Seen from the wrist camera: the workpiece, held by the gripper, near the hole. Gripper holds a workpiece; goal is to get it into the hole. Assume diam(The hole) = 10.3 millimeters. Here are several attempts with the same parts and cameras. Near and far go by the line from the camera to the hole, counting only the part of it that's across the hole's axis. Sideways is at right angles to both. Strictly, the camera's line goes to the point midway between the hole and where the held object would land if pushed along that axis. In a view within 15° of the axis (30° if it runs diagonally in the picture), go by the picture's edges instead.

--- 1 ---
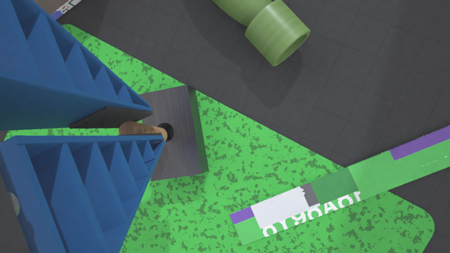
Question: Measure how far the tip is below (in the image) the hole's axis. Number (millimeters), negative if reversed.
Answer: 1.7
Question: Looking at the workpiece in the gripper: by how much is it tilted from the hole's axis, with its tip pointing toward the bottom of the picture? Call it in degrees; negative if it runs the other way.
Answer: 6
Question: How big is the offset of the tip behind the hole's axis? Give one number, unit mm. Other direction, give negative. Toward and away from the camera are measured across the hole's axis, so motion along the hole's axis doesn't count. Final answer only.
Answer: -0.7
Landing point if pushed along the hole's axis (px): [166, 135]

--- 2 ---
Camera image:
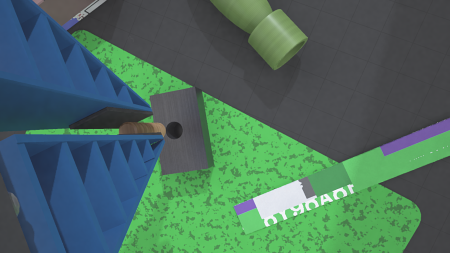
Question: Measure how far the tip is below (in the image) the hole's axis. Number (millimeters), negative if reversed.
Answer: 0.0
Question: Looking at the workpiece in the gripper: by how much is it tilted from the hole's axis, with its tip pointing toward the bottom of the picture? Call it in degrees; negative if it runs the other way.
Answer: 0
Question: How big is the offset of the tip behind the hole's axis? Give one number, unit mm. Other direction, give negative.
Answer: 0.0
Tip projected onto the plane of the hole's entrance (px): [174, 130]

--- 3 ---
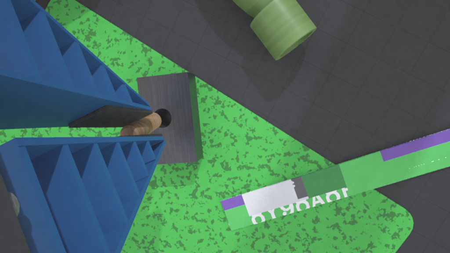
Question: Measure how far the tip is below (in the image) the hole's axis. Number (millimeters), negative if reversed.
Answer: 0.4
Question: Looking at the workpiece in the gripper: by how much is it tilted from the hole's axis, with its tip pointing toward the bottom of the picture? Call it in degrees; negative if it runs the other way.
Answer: -8
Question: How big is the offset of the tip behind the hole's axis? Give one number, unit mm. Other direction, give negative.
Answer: 1.5
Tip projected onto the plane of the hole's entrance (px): [159, 119]

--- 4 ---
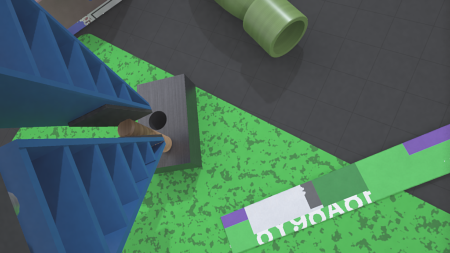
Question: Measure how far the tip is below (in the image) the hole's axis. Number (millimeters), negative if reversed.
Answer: 9.2
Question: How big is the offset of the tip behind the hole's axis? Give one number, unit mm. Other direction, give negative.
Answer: -10.4
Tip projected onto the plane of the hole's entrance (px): [165, 144]

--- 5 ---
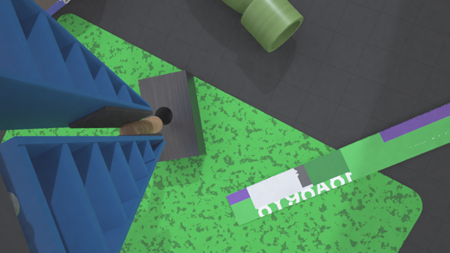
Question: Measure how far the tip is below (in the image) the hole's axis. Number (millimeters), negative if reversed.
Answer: 4.6
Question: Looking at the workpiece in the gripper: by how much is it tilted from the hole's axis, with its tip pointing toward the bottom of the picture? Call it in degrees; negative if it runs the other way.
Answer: -7
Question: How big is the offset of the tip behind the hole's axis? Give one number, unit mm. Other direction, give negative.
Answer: -1.4
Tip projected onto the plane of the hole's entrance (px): [165, 124]

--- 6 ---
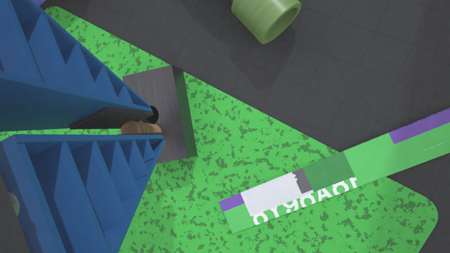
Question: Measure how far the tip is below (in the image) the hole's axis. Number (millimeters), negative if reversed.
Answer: 8.7
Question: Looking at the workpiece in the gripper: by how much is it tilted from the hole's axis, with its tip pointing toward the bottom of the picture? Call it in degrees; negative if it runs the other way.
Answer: 3
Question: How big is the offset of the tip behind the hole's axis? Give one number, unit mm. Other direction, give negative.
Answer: -2.4
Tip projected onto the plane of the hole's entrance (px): [154, 132]

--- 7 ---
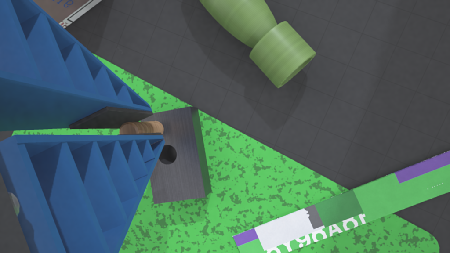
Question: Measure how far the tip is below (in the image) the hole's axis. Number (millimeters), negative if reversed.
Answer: -13.6
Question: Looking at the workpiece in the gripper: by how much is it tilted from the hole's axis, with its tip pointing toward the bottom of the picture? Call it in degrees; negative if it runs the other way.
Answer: -1
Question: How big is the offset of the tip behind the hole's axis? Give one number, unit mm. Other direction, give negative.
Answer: 1.6
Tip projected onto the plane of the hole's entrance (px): [160, 129]

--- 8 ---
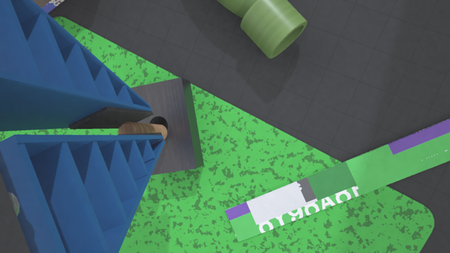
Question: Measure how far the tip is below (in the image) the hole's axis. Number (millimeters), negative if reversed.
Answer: 3.4
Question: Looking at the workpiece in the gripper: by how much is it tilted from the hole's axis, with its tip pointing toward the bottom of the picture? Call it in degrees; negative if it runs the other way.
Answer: 2
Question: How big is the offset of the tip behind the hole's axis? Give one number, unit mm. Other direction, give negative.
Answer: -2.5
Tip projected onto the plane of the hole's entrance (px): [163, 132]
